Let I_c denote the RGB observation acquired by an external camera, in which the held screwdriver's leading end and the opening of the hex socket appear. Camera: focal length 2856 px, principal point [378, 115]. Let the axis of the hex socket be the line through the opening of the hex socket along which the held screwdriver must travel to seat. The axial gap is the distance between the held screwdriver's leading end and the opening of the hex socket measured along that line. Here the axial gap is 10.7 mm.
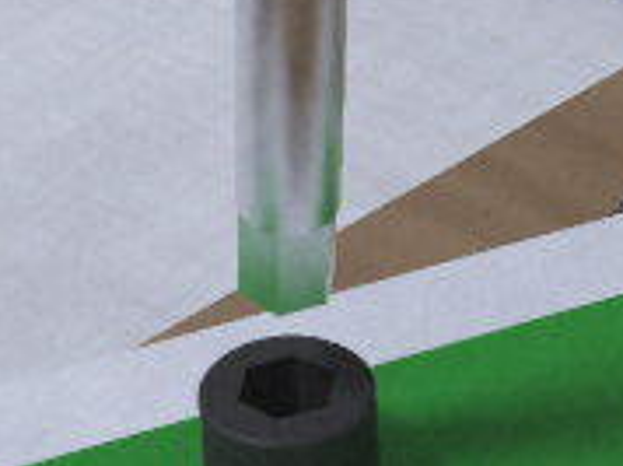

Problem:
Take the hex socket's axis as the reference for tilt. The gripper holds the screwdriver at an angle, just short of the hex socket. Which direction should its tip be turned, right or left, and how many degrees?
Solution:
Right, 3 degrees
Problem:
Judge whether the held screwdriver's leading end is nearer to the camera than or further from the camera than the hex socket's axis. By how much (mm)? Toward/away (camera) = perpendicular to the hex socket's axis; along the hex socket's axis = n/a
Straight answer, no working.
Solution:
0 mm
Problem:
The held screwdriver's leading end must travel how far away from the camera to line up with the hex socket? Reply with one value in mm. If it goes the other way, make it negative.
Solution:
0
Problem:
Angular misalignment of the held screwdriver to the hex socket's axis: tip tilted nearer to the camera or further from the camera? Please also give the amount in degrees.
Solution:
9 degrees further
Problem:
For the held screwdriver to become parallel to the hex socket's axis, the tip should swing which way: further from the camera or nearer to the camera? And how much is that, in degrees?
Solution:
9 degrees nearer
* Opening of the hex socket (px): [286, 386]
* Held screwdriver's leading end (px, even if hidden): [286, 284]
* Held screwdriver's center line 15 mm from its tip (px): [288, 154]
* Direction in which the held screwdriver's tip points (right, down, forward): [-0.03, 0.74, 0.67]
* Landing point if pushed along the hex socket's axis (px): [293, 384]
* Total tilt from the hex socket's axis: 10 degrees
